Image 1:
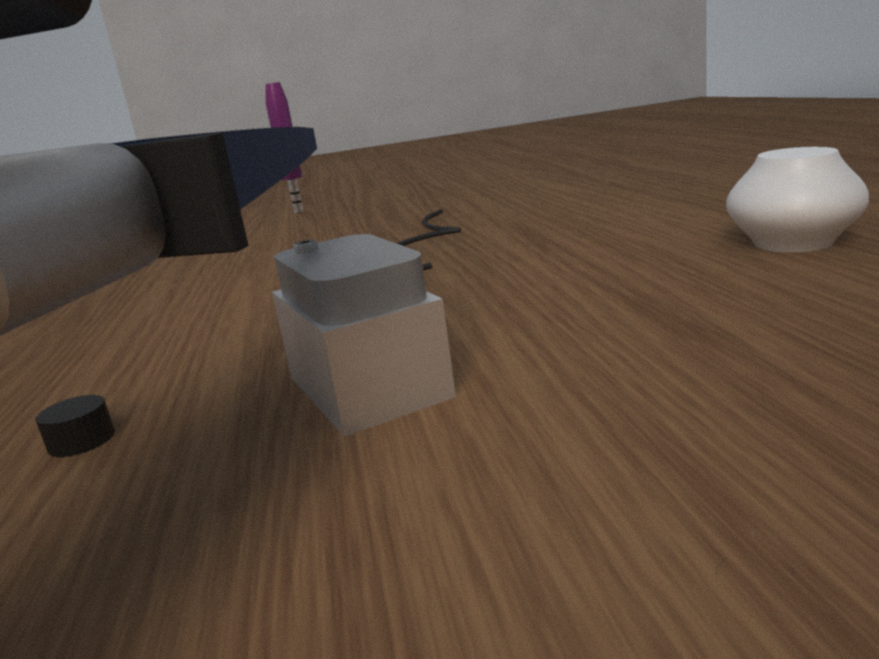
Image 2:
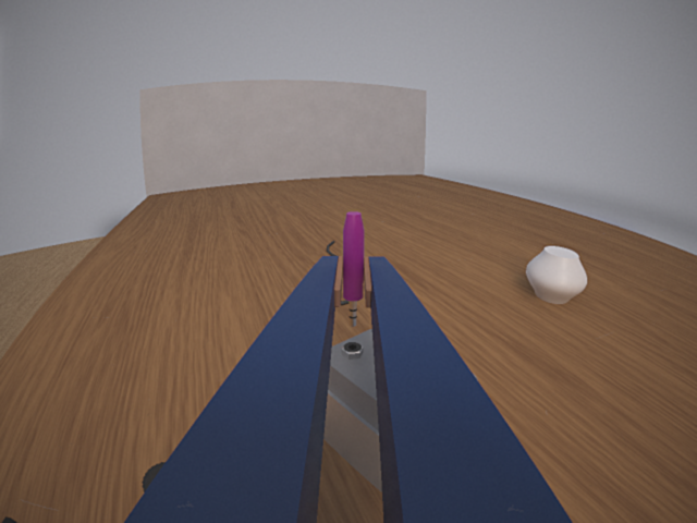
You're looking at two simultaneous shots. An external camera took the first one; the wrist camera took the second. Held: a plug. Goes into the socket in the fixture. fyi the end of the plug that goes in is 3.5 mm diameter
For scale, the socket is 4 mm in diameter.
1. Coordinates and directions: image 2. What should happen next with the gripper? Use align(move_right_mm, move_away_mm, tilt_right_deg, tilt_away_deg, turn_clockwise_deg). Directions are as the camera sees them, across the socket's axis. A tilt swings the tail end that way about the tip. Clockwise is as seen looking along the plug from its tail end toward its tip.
align(0.0, 0.1, 0, 0, 0)
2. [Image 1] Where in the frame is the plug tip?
(299, 213)
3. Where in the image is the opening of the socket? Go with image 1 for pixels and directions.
(304, 242)
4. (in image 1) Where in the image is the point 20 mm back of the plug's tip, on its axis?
(288, 162)
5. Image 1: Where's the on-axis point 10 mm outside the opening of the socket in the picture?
(300, 217)
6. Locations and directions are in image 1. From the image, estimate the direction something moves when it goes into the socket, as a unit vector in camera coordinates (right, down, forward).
[0.13, 0.93, 0.34]
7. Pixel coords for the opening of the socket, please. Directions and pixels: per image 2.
(352, 347)
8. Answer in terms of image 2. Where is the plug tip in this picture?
(352, 325)
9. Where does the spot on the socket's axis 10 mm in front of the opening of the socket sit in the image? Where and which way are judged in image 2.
(352, 328)
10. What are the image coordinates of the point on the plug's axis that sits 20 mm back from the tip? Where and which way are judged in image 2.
(353, 283)
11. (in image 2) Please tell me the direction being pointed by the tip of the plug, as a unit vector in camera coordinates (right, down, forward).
[0.00, 0.93, 0.36]
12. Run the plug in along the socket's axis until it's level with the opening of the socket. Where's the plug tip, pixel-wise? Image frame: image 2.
(352, 347)
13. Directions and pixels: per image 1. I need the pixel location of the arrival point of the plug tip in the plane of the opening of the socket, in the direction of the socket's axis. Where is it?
(304, 242)
